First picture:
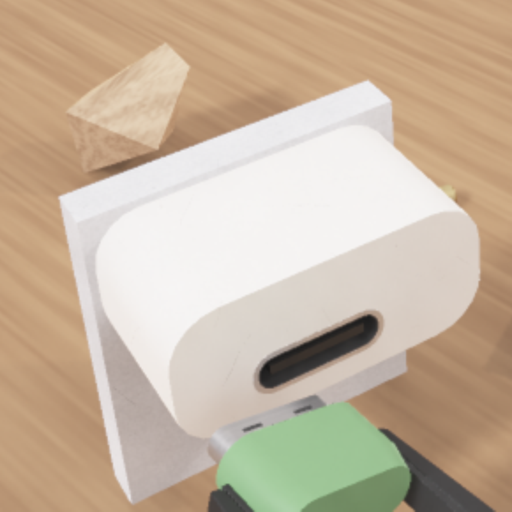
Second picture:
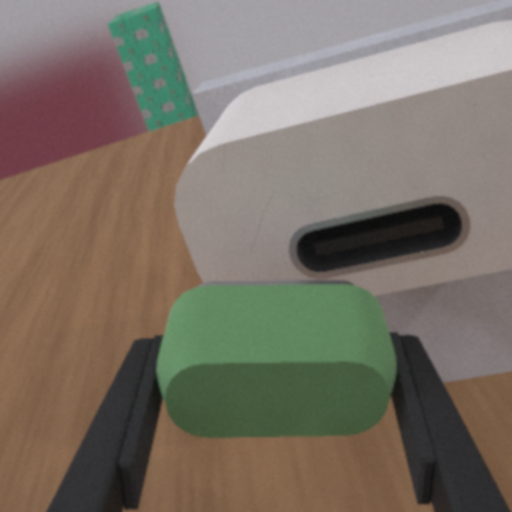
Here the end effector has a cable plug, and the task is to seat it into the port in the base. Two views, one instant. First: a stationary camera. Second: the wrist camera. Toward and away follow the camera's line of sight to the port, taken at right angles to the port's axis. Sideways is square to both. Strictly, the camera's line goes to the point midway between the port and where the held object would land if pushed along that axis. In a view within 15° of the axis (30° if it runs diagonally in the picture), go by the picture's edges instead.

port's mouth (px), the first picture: [319, 351]
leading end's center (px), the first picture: [265, 424]
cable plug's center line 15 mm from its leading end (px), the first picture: [315, 473]
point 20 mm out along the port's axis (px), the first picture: [374, 416]
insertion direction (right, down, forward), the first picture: [-0.52, -0.40, 0.75]
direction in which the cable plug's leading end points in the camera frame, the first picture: [-0.64, -0.36, 0.68]
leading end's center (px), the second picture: [276, 300]
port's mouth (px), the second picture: [377, 238]
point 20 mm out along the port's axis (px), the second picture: [376, 304]
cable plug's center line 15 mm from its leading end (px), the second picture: [277, 354]
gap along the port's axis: 8.4 mm
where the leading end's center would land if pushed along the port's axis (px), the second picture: [283, 273]
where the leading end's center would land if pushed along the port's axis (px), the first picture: [244, 396]
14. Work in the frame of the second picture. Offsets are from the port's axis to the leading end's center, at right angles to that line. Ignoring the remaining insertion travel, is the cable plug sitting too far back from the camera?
Yes.
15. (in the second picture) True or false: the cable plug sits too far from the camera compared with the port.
True
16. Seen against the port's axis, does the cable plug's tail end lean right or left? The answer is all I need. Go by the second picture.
right
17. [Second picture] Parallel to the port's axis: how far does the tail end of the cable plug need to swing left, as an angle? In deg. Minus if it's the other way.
8
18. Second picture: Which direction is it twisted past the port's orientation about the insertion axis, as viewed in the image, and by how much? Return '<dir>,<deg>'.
clockwise,17
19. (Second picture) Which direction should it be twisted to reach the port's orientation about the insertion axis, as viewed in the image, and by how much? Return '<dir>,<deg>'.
counterclockwise,17
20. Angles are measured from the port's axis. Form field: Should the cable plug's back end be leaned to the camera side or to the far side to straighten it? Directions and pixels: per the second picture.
The back end should be leaned 2° to the far side.
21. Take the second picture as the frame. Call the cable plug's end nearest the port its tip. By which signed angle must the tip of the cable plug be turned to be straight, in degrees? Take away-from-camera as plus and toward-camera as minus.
-2°
